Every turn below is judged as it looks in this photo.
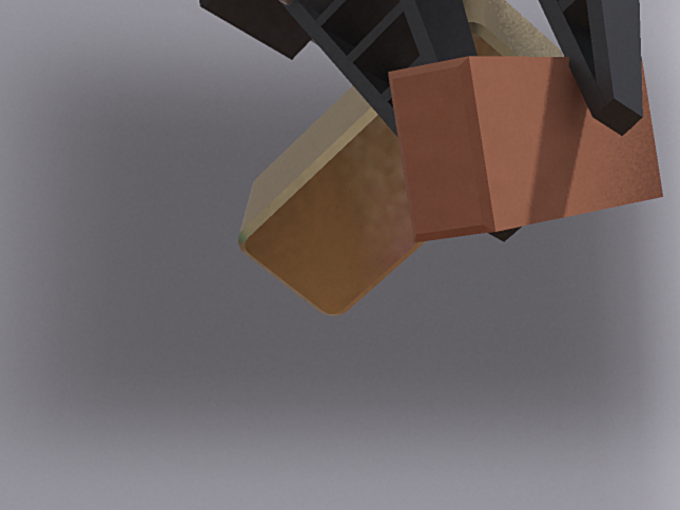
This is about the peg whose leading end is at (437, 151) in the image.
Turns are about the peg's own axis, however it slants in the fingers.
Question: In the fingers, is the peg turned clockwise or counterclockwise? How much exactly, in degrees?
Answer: clockwise, 31.2°
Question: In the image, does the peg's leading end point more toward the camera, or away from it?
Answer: toward
